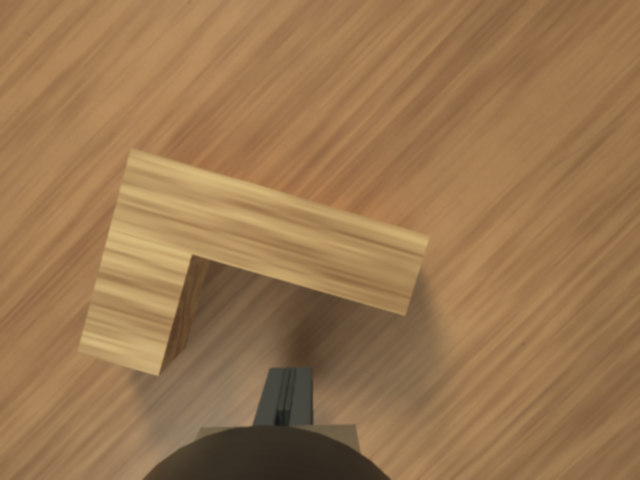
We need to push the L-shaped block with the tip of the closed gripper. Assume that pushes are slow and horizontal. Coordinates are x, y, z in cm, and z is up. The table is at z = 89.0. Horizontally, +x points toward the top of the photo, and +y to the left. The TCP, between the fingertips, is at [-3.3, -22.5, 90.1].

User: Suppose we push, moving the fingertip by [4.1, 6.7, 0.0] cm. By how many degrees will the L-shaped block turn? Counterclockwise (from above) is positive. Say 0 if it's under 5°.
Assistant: -39

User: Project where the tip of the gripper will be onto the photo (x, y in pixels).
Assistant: [103, 287]

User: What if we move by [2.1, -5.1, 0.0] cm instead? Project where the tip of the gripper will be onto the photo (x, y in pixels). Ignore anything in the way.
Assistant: [430, 340]

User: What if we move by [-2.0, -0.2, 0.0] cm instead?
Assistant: [297, 450]

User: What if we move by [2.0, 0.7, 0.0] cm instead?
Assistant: [271, 344]

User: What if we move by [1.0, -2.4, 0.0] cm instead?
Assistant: [357, 371]
